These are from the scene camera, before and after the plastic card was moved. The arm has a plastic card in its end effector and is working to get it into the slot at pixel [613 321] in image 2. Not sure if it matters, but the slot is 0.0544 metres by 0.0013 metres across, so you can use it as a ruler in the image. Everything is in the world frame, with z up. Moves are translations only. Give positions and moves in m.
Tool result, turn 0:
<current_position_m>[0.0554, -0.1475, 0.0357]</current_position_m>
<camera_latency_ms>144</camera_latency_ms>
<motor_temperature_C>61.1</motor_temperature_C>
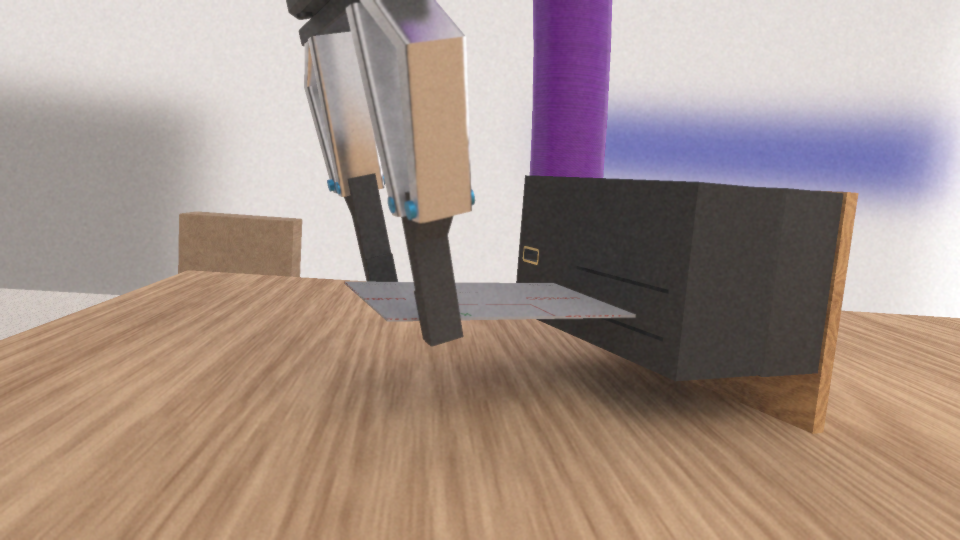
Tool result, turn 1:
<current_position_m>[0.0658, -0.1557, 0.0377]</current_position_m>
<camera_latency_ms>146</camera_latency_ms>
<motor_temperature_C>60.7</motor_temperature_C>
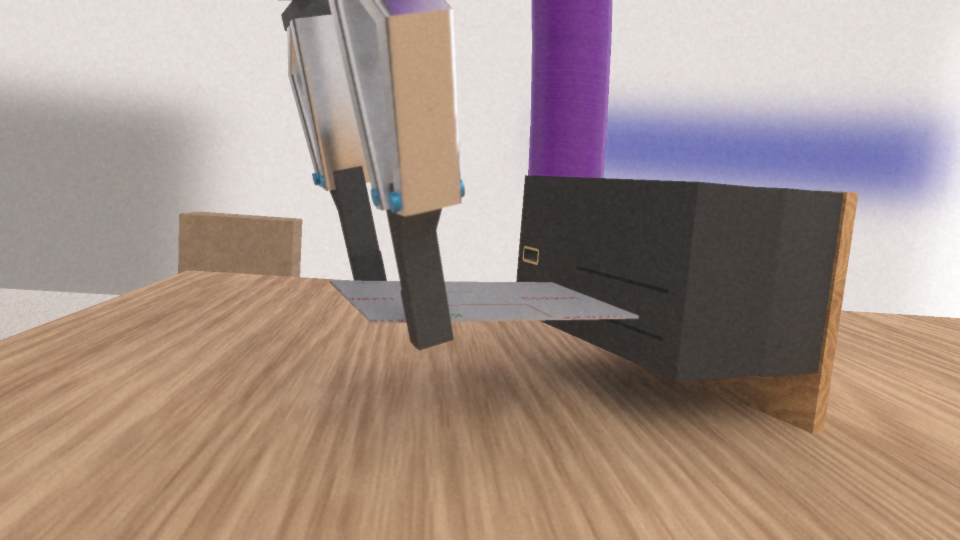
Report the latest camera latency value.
146 ms
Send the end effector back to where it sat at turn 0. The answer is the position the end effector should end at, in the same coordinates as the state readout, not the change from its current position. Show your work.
Now at [0.0658, -0.1557, 0.0377]
Move by [-0.0104, 0.0082, -0.0020]
x: 0.0658 - 0.0104 = 0.0554
y: -0.1557 + 0.0082 = -0.1475
z: 0.0377 - 0.0020 = 0.0357
Answer: [0.0554, -0.1475, 0.0357]
